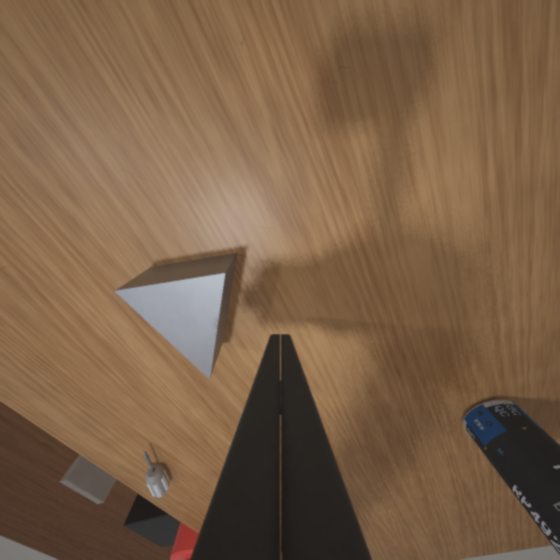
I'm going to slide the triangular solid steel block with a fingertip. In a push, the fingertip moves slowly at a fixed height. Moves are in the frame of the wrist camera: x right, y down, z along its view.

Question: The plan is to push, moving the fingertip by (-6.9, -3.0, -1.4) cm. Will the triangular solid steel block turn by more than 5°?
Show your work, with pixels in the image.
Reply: The push goes from (280, 335) to (166, 291).
In the image, it goes mostly left.
The center of mass is at (195, 303). Projected to the push's height, it's at (189, 313).
The push's line passes above the center of mass.
Pushing left, above the center of mass, turns it counterclockwise.
Answer: Yes

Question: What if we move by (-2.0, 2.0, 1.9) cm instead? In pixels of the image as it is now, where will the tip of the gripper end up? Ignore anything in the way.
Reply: (254, 356)

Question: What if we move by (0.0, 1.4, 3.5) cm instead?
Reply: (280, 342)

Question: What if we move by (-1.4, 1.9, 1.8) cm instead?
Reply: (260, 354)
